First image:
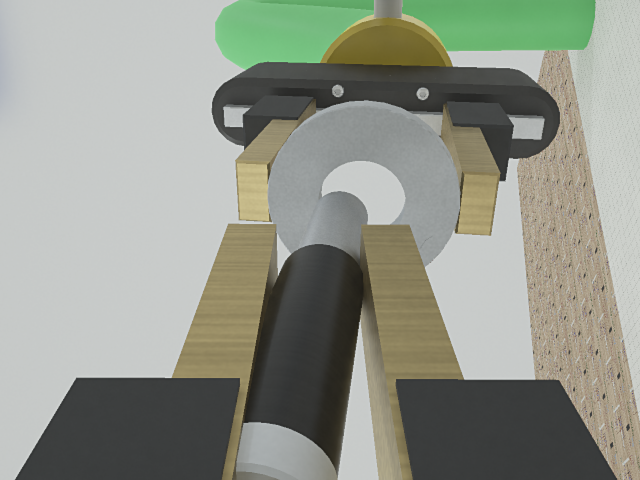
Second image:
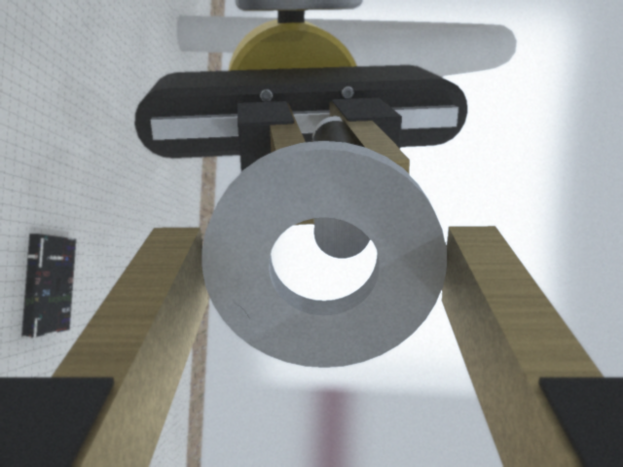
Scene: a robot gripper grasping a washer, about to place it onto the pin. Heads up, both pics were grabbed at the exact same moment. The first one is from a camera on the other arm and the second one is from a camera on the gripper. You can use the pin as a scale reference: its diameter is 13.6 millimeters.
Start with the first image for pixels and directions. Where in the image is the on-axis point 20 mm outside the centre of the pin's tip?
(348, 189)

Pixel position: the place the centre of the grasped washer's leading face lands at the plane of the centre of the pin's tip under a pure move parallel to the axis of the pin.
(358, 219)

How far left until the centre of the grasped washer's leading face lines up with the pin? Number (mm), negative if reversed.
4.4

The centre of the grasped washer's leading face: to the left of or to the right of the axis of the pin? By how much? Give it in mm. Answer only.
right, 4.4 mm

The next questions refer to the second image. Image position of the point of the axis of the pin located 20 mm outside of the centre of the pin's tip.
(345, 273)

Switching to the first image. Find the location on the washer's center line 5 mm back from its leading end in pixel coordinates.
(362, 196)

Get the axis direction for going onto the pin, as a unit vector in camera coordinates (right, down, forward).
[-0.14, 0.42, -0.90]

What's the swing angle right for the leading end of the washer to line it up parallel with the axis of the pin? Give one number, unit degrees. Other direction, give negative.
0

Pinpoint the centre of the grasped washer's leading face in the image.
(361, 202)

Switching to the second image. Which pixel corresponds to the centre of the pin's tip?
(342, 233)

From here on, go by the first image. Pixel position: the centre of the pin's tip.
(340, 217)

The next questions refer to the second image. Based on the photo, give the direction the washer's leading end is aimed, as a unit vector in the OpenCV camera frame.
[0.02, -0.41, 0.91]

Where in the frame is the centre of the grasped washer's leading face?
(323, 254)

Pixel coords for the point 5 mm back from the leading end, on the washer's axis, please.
(323, 265)

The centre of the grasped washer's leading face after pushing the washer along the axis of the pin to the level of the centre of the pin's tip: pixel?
(323, 233)

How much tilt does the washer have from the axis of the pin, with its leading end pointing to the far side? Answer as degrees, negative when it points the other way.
0

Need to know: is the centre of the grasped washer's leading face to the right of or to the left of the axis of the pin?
left

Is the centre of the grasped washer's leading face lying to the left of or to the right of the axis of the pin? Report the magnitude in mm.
left, 4.4 mm
